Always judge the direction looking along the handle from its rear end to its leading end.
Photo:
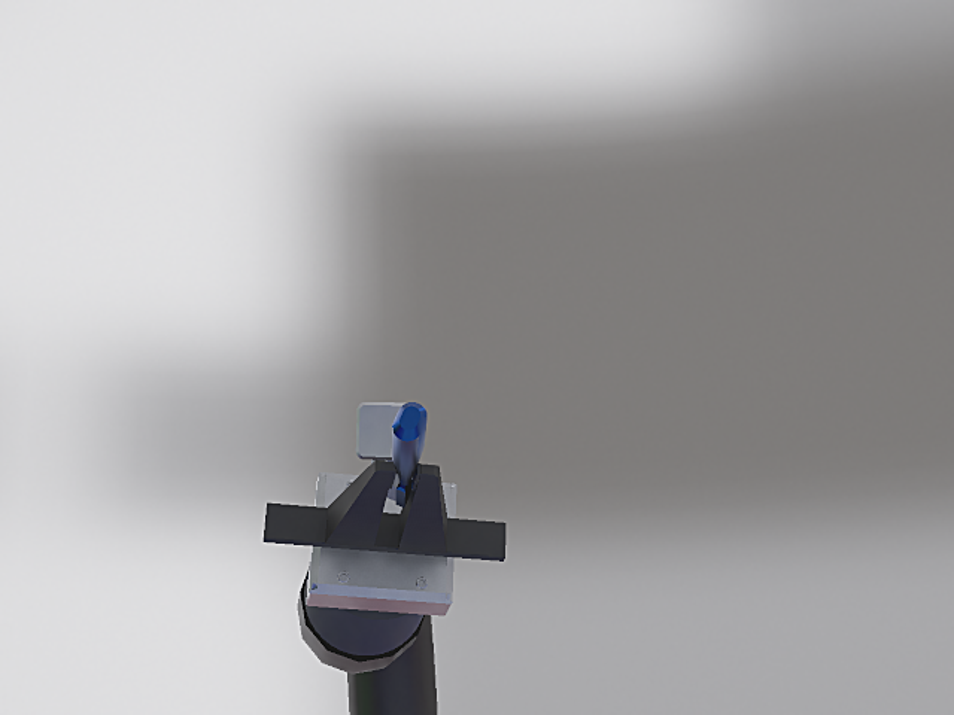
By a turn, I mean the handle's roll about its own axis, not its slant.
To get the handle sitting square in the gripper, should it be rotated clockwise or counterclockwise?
Clockwise
